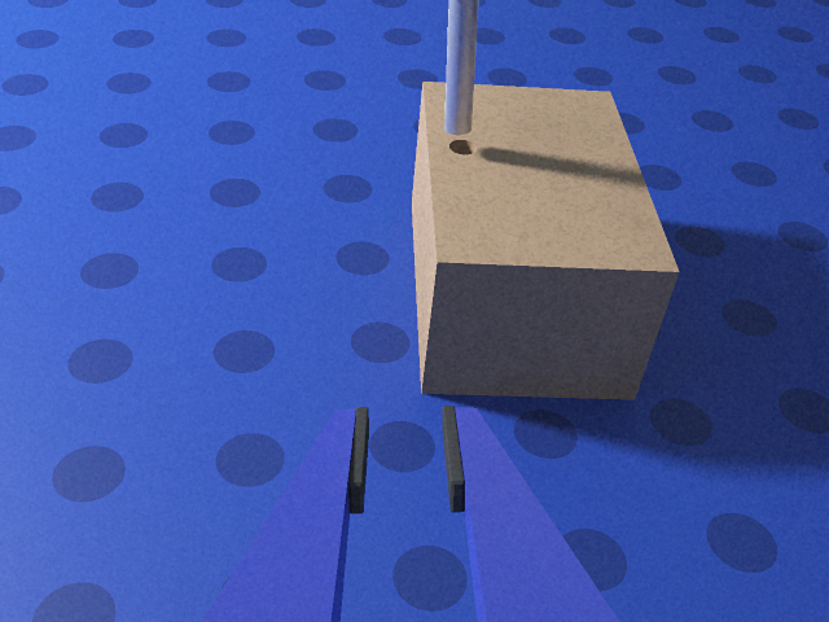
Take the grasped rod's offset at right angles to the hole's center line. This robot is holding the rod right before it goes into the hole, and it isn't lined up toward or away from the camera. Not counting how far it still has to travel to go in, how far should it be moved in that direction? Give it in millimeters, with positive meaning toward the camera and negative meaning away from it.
-1.2 mm
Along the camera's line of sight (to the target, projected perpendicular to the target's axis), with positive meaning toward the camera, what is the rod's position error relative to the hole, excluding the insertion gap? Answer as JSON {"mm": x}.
{"mm": 1.2}
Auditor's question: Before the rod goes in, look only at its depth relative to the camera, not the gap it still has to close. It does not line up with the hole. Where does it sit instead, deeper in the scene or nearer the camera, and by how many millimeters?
Nearer the camera, 1.2 mm
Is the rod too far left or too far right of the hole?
left
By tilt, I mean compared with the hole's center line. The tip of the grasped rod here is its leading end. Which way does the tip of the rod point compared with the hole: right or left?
Right
